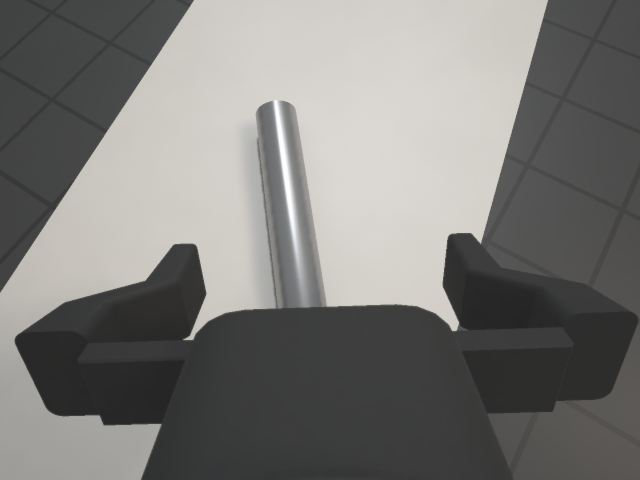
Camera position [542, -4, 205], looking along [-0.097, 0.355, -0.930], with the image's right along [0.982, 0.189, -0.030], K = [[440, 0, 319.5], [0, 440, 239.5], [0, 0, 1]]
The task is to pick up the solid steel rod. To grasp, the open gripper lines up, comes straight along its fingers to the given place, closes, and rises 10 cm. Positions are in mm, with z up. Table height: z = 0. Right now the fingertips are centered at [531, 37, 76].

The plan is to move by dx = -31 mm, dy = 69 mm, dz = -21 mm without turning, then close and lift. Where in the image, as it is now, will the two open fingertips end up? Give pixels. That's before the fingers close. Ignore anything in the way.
[191, 117] and [371, 109]

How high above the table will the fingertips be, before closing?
55 mm

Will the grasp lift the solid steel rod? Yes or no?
No
